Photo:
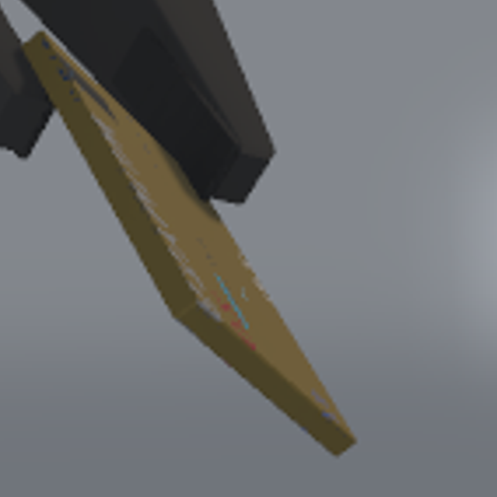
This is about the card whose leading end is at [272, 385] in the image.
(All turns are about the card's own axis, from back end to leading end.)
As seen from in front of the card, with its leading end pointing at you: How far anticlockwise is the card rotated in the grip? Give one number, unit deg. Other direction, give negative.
-23

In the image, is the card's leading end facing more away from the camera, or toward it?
toward
